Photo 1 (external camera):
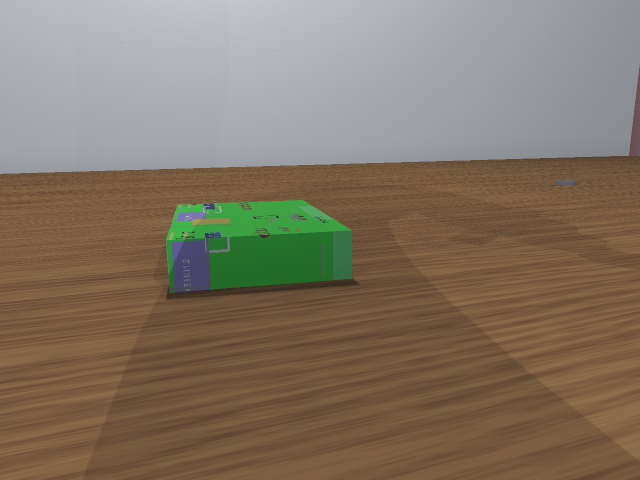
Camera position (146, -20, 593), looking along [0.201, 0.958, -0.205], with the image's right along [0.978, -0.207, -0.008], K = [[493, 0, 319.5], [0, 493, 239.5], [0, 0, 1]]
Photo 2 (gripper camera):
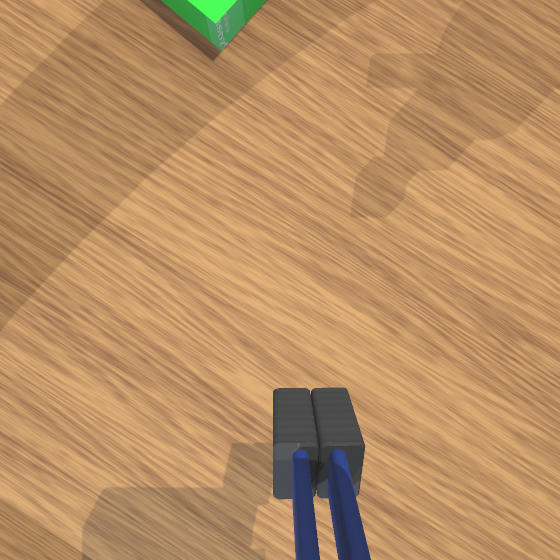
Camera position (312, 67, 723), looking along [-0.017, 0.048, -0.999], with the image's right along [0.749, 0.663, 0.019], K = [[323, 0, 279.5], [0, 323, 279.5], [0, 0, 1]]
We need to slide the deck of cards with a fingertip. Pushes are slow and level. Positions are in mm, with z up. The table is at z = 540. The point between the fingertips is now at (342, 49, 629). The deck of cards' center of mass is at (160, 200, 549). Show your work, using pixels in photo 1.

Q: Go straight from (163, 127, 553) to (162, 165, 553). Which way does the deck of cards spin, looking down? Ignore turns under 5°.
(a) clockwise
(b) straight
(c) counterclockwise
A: Center of mass: (251, 235)
Path: (275, 269) to (261, 243)
Looking along the push, its line passes 1 mm right of the center of mass.
That leaves almost no lever to turn it.
Answer: b
